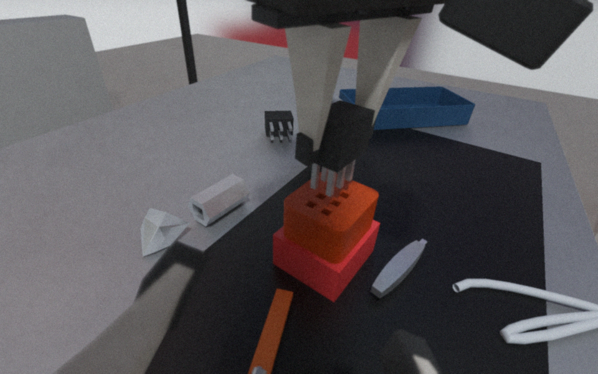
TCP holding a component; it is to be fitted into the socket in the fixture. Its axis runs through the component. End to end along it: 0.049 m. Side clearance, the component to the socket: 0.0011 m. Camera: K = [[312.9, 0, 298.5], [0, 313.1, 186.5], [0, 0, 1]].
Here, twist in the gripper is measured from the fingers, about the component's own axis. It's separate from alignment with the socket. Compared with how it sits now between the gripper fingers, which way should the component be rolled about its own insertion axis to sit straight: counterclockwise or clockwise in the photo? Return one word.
clockwise
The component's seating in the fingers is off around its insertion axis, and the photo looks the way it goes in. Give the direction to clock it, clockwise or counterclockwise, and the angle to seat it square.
clockwise, 11°
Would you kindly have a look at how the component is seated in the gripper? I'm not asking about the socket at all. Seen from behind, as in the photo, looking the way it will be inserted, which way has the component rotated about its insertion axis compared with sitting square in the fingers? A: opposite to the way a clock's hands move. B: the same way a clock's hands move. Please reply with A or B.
A
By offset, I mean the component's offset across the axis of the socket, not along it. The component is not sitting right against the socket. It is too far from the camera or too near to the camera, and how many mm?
Too far from the camera, by 1.9 mm.
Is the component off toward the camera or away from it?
away
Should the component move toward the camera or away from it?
toward
